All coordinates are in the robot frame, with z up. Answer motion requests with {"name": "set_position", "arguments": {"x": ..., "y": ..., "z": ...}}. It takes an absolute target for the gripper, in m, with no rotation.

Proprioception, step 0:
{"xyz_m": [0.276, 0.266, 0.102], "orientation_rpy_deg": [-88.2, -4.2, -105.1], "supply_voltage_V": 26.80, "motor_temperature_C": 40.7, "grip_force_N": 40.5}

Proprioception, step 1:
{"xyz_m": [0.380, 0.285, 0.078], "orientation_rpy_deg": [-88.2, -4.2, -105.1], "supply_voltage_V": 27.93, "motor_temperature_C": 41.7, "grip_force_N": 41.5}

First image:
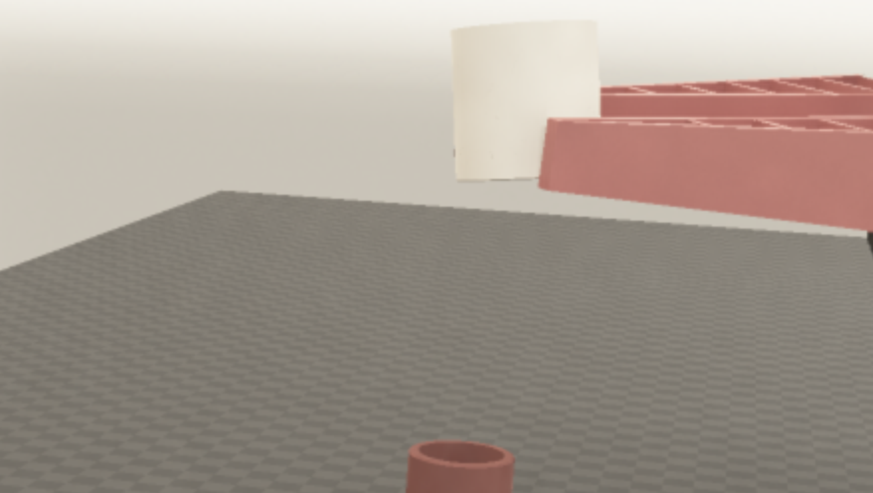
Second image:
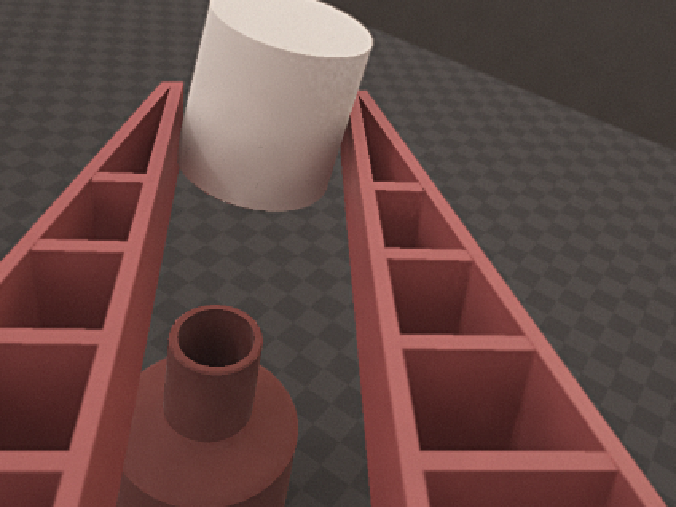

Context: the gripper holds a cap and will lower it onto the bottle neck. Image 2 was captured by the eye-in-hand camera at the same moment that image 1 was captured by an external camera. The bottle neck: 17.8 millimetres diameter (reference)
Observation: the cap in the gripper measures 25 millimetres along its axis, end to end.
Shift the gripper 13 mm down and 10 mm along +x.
{"name": "set_position", "arguments": {"x": 0.390, "y": 0.285, "z": 0.065}}

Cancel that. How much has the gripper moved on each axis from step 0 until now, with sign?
[0.104, 0.019, -0.024]

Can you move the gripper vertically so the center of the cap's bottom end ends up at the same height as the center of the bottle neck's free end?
{"name": "set_position", "arguments": {"x": 0.380, "y": 0.285, "z": 0.032}}
